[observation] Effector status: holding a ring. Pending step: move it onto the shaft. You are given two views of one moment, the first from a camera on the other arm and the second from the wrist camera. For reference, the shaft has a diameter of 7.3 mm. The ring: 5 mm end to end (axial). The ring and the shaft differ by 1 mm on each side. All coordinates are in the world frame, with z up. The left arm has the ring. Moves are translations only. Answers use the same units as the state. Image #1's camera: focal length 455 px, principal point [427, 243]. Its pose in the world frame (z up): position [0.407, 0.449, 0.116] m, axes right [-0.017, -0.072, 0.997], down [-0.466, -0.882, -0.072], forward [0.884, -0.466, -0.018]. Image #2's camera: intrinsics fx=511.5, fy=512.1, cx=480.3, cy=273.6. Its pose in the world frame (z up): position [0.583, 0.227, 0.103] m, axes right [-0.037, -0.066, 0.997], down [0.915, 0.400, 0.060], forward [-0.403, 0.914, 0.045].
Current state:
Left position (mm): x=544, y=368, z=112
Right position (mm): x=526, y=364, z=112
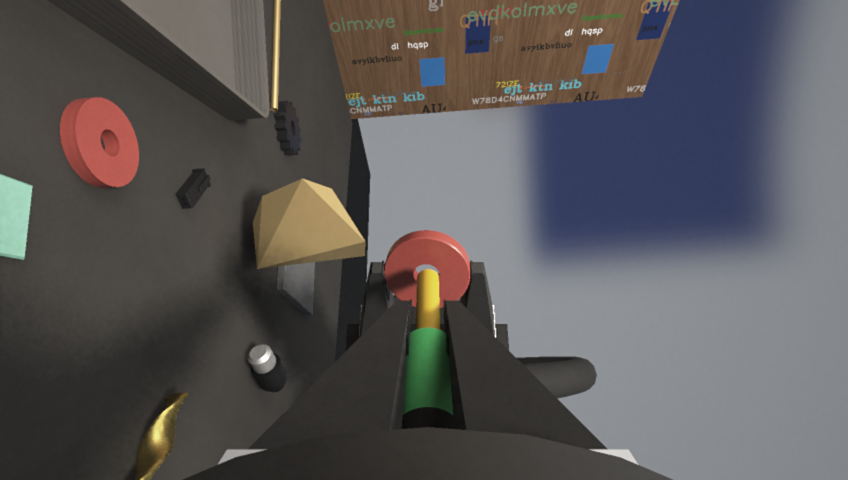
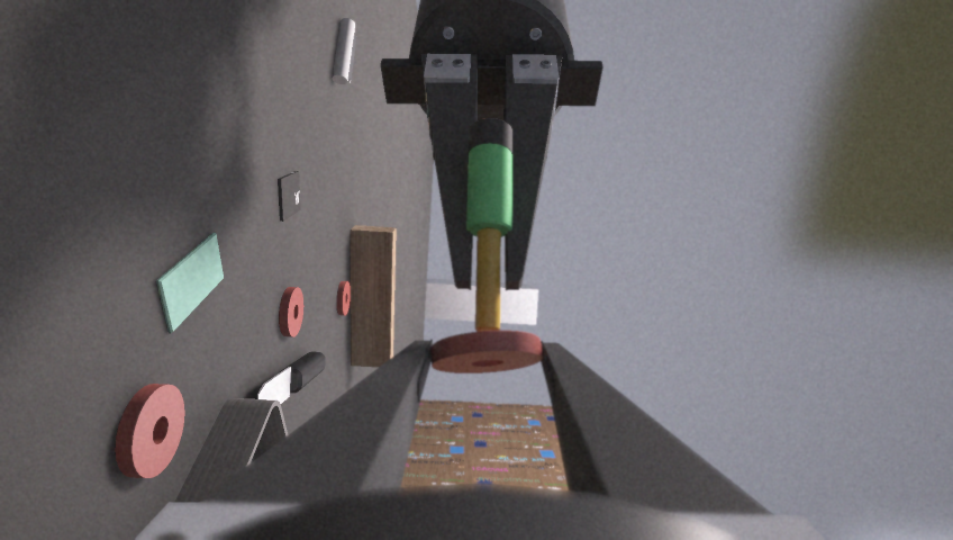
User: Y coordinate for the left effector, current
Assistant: 368
